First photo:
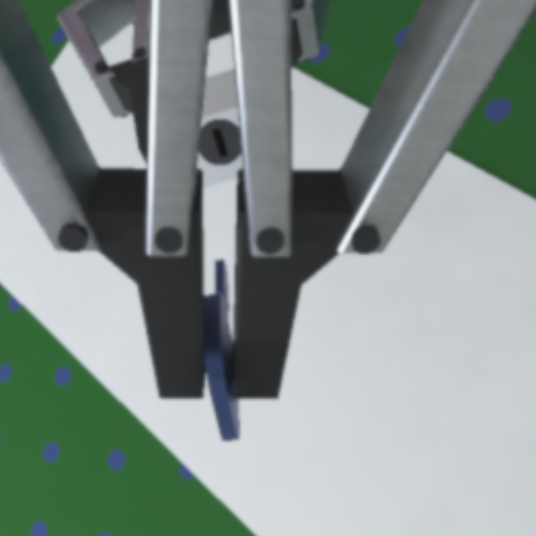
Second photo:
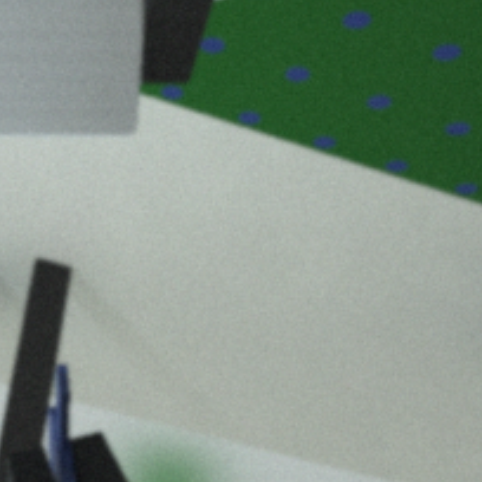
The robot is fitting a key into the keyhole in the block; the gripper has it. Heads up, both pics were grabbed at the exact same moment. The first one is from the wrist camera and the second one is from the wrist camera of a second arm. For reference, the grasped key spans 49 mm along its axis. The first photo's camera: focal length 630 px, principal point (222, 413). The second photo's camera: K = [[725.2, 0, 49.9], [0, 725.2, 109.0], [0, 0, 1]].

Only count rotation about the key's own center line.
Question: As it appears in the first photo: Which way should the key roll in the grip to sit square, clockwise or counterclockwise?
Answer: clockwise

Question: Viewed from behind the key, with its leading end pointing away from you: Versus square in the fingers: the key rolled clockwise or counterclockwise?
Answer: counterclockwise
